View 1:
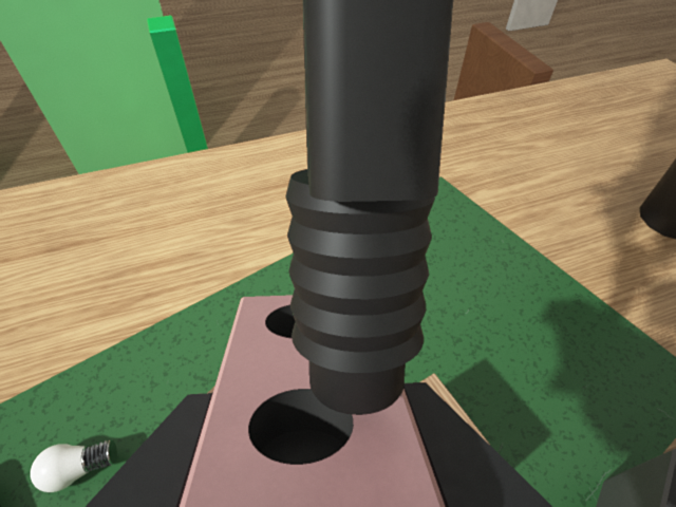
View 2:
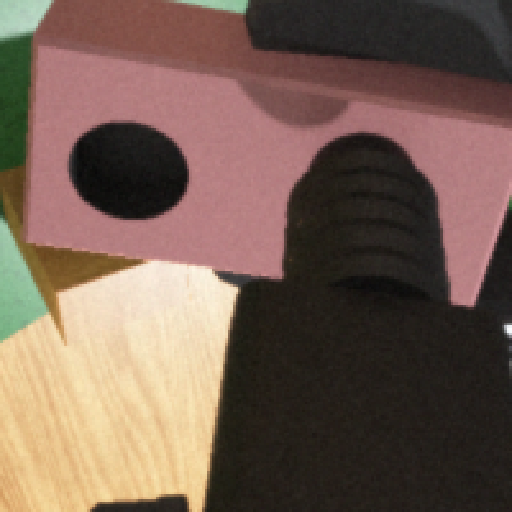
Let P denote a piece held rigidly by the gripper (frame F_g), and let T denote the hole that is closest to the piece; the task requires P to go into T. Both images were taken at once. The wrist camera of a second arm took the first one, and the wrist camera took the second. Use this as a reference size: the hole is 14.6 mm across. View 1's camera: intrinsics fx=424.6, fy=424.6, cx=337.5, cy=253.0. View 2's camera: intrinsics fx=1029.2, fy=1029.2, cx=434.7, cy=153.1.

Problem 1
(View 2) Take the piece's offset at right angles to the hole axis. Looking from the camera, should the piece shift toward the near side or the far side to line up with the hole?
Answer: Far side
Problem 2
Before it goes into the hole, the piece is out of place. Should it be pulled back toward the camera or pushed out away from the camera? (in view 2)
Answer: Pushed out
